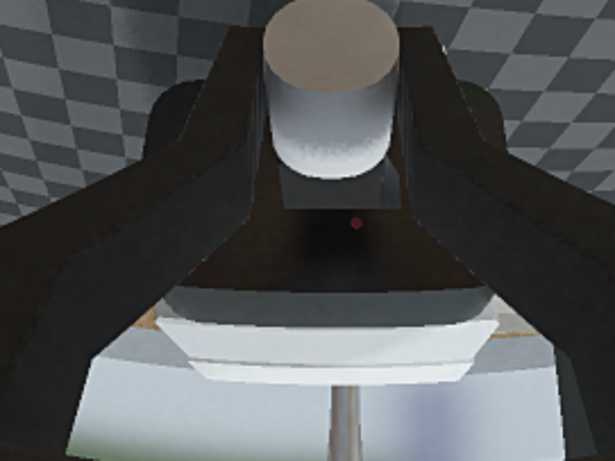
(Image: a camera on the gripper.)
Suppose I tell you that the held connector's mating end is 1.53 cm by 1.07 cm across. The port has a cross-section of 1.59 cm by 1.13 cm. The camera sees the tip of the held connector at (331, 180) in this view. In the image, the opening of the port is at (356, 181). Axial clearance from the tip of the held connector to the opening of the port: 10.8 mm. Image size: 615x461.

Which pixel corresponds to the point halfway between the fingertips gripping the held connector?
(331, 61)
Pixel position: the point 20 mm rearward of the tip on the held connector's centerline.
(331, 124)
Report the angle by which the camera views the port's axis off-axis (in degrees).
25
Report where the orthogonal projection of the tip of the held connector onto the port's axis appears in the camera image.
(356, 155)
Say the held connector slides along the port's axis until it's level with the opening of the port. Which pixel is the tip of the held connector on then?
(332, 204)
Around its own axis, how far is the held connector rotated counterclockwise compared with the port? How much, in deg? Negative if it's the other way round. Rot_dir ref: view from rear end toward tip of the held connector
1
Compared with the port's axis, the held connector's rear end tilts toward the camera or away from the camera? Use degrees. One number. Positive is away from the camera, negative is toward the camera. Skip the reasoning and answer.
0
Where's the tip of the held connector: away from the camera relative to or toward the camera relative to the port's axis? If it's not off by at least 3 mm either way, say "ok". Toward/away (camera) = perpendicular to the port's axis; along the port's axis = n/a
Toward
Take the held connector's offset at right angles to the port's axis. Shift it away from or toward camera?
Away
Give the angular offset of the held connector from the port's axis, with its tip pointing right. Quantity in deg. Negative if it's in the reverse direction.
-1
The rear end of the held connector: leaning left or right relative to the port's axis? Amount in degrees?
1° right
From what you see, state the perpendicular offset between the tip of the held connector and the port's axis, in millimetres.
6.4
